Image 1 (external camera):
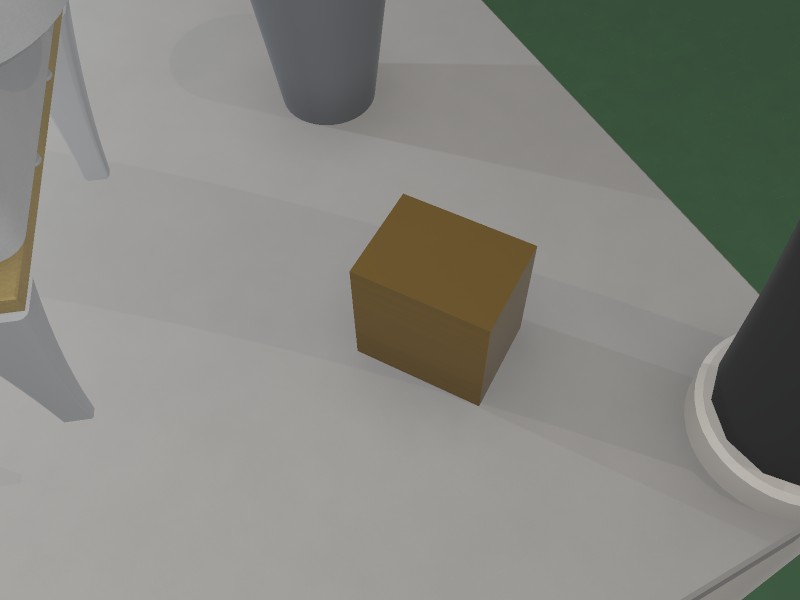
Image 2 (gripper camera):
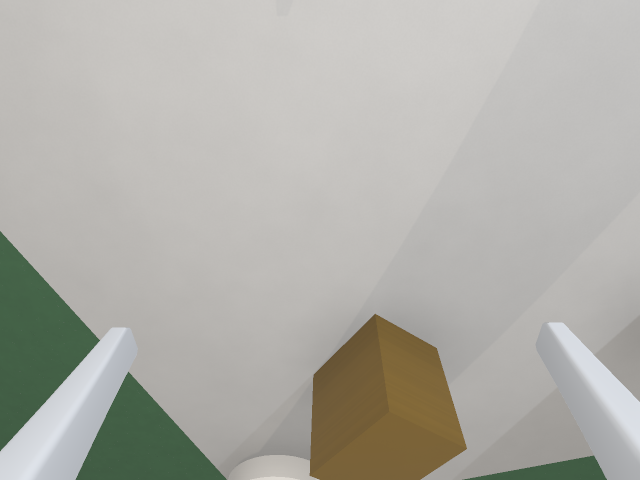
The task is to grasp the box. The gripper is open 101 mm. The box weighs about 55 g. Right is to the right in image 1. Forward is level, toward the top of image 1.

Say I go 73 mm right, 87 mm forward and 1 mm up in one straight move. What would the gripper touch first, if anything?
Nothing
